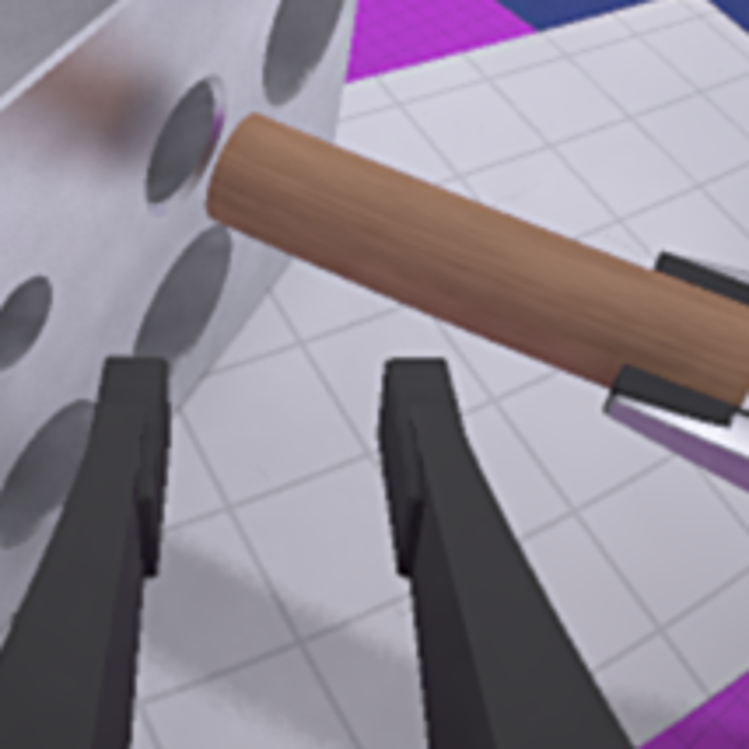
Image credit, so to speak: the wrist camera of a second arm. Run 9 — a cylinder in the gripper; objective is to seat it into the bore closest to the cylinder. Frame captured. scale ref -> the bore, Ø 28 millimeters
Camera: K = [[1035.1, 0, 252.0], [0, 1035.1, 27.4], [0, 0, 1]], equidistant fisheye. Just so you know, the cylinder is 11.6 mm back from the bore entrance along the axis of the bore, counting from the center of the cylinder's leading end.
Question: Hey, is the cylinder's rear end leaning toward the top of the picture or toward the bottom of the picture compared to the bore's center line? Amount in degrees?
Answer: up, 1 degree
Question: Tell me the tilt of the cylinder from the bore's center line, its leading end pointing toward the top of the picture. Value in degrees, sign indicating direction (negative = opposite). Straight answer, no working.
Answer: -1
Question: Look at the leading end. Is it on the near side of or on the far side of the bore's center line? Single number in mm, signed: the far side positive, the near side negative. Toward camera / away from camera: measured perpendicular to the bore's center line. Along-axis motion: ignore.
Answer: 0
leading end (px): (235, 166)
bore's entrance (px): (187, 146)
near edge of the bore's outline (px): (163, 135)
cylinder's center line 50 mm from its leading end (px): (461, 262)
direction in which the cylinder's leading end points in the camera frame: [-0.87, -0.33, 0.37]
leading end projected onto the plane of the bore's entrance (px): (187, 145)
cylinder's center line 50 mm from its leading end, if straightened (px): (460, 264)
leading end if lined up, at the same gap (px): (235, 168)
